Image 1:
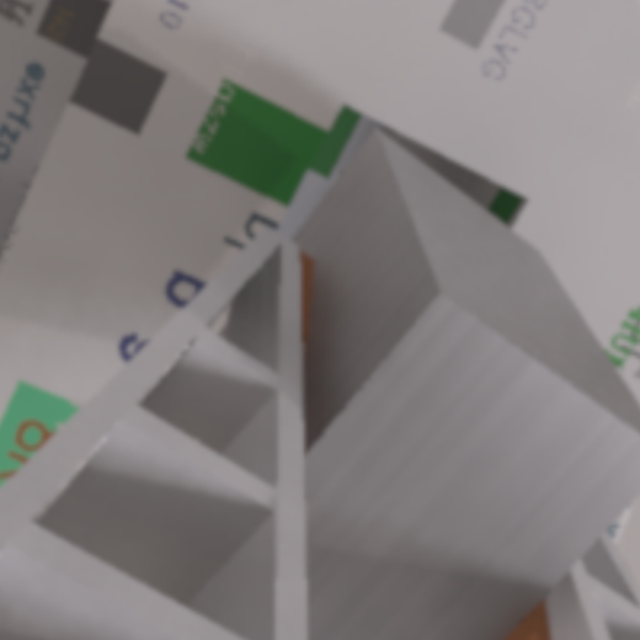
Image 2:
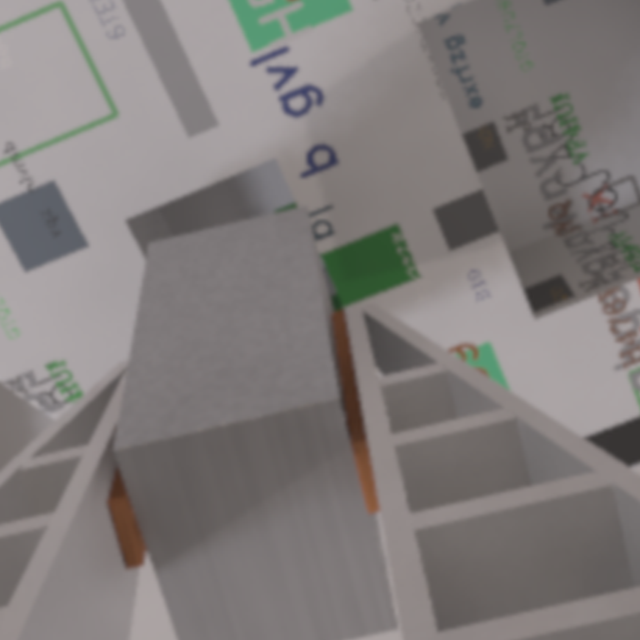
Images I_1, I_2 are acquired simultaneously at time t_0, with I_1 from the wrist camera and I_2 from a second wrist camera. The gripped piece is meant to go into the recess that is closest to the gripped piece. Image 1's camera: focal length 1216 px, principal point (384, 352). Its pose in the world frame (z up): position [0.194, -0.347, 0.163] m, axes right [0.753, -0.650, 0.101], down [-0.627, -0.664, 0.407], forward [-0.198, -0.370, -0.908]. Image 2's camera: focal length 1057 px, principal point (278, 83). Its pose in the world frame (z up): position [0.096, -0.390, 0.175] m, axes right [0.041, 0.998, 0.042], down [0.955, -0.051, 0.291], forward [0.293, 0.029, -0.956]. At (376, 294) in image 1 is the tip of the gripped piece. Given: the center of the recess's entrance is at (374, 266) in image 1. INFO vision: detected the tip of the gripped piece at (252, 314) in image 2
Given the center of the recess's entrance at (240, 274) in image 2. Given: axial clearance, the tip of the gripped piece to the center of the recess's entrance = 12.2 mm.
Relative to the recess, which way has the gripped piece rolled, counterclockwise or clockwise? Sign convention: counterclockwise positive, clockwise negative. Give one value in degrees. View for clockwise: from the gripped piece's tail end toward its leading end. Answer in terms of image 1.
-9
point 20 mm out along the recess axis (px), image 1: (392, 332)
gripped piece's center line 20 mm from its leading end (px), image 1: (397, 372)
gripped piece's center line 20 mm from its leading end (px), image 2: (255, 394)
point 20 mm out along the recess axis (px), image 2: (242, 342)
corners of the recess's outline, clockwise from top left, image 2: (124, 219), (275, 157), (352, 326), (208, 383)
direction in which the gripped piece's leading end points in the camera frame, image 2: [-0.04, -0.29, 0.96]
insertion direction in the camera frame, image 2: [-0.04, -0.29, 0.96]
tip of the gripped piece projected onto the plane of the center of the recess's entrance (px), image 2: (250, 274)
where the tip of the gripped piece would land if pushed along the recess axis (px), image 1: (366, 256)
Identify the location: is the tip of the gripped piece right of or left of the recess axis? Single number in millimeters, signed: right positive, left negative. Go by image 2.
1.5
